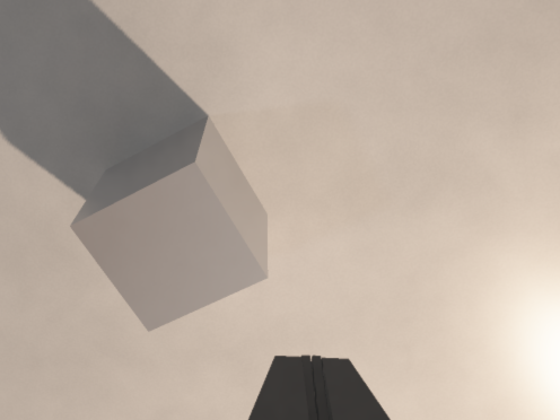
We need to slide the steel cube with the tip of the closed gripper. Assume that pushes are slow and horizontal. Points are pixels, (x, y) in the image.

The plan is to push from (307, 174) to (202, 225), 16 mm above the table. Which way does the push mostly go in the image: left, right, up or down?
left

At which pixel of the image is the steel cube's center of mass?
(179, 219)

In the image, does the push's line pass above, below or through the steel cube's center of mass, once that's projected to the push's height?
Below it

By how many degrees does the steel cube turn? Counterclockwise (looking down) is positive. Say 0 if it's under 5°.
-31
